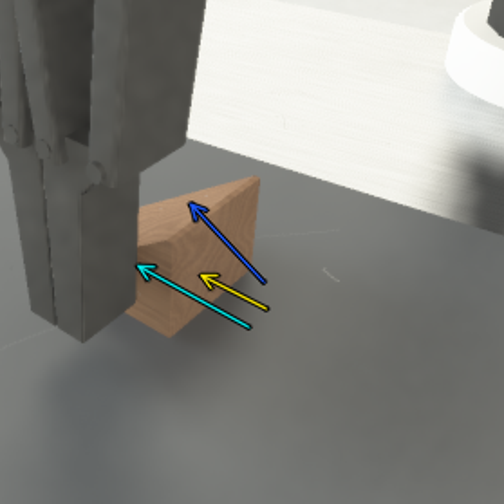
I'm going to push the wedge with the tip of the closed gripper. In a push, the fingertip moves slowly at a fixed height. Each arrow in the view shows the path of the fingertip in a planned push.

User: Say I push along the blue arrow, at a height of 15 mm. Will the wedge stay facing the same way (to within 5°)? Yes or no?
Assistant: No
